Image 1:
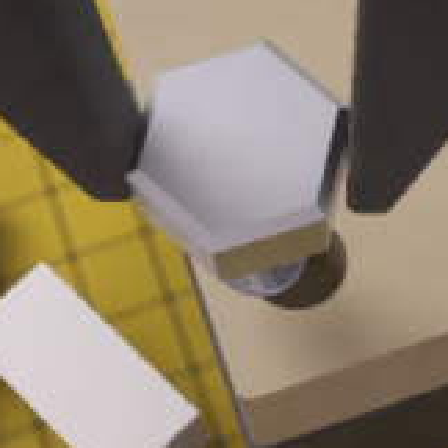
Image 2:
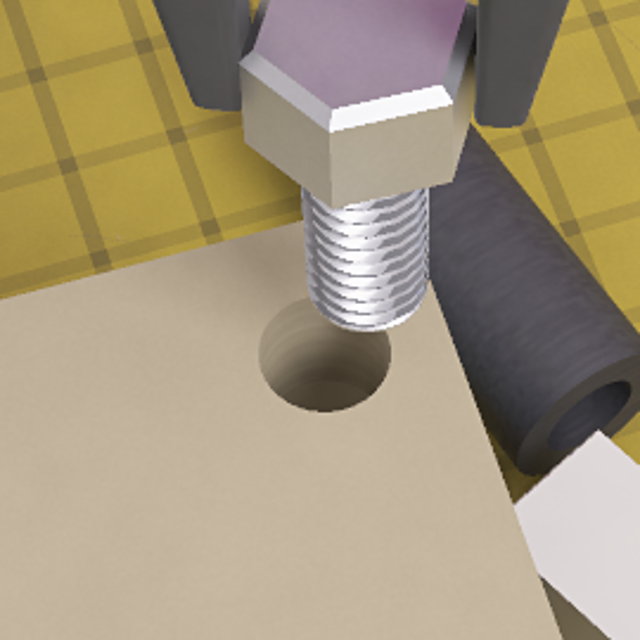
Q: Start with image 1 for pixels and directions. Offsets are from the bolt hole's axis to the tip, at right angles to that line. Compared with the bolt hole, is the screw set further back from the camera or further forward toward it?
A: Further forward
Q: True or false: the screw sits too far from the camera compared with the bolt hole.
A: False
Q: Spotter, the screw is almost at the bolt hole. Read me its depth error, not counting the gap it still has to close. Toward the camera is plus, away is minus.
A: +2.3 mm
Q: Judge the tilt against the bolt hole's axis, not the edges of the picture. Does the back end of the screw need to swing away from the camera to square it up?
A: Yes
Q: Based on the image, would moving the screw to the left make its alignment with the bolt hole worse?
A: Yes
